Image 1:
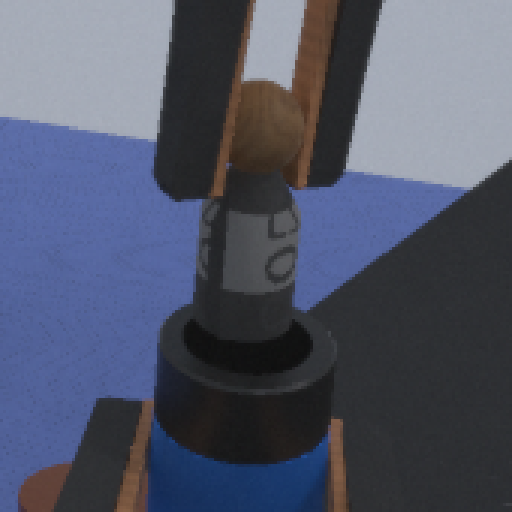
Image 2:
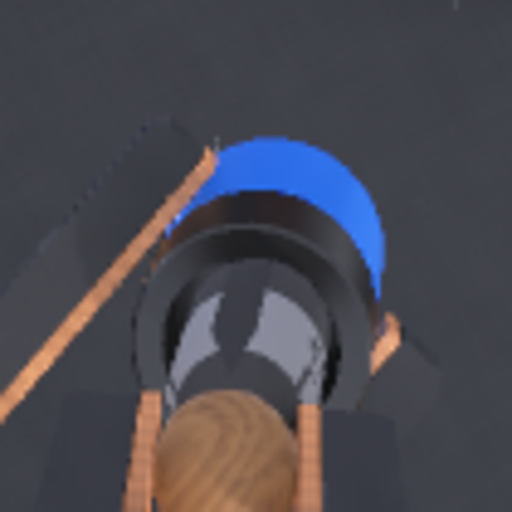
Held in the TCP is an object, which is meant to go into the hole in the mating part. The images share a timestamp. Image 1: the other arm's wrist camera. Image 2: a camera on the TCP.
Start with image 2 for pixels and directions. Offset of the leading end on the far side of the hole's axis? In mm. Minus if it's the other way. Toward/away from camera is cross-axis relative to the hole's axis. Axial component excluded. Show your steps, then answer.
Image 2: leading end at (259, 326), hole at (250, 347)
Image 1: leading end at (241, 318), hole at (247, 338)
Let g be the gap along the axis, d the offset away from image 2's camera, and s the offset to the right in image 2
s ≈ 0.3 mm
In image 2 it looks -1.9 mm out along the axis: 0.41 g + 0.91 d = -1.9
In image 1 it looks 2.2 mm out along the axis: 0.87 g - 0.43 d + 0.22 s = 2.2
Solving: g = 1.2 mm, d = -2.6 mm
So: -2.6

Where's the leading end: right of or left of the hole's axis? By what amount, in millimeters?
0.3 mm right
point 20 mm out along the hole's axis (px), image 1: (259, 181)
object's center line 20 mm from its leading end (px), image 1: (255, 164)
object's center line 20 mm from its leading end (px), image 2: (233, 439)
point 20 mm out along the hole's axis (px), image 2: (223, 459)
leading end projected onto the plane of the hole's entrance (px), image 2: (261, 320)
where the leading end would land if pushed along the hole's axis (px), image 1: (240, 327)
